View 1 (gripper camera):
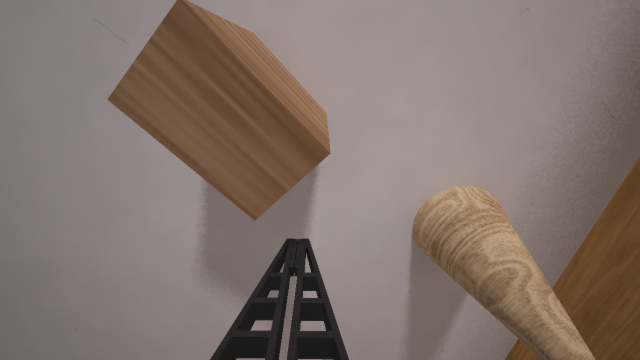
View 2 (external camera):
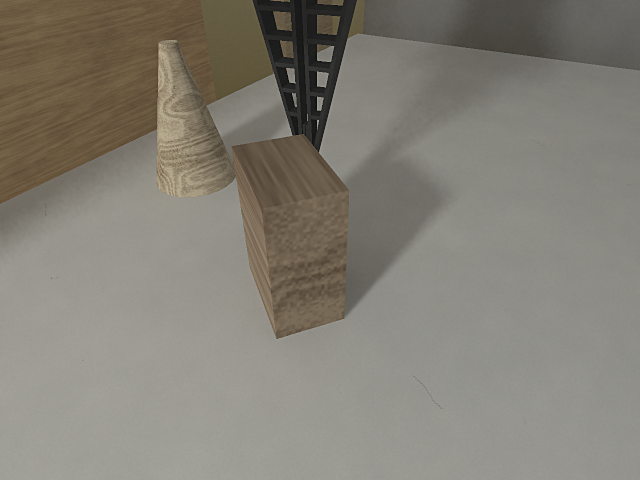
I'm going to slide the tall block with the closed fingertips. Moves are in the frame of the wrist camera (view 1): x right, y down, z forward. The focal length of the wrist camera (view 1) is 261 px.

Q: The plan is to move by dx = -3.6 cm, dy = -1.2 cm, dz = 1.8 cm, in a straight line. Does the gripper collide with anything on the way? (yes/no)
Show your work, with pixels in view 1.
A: Path of the gripper's tip: [298, 243] to [230, 211]
Height above the table: 4.3 cm to 2.2 cm
Nothing is in the way.
Answer: no
